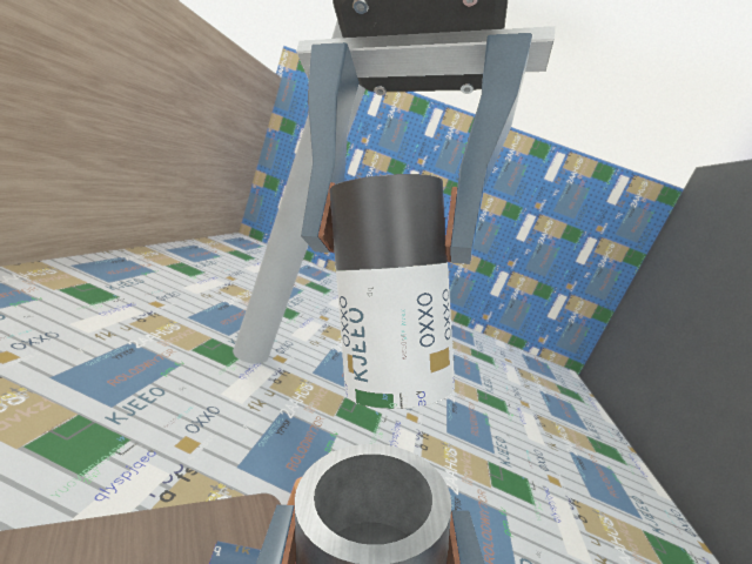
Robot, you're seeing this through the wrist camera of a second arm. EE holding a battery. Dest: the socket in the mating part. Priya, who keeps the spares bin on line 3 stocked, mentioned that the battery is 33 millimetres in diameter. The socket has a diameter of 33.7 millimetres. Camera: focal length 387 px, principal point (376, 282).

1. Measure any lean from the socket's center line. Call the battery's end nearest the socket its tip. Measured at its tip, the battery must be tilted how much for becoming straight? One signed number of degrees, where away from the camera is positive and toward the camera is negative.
+9°

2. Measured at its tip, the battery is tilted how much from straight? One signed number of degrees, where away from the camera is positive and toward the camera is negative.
-9°

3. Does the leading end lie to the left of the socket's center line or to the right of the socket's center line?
right

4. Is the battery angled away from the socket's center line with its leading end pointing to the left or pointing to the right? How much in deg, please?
6 deg right

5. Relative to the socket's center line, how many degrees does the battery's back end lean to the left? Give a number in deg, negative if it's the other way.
+6

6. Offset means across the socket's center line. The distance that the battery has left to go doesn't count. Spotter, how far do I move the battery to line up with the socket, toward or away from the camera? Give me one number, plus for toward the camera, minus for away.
+14 mm

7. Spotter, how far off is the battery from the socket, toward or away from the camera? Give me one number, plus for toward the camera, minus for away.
-14 mm

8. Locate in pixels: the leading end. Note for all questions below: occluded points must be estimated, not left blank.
(399, 388)

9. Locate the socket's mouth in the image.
(373, 492)

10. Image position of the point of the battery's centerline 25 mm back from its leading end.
(394, 306)

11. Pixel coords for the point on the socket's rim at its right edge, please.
(432, 496)

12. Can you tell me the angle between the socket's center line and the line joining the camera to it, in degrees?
48

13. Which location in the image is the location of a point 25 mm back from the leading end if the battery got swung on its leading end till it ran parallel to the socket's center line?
(402, 309)

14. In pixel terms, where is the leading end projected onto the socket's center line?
(375, 411)

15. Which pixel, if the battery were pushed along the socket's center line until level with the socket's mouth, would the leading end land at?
(396, 461)
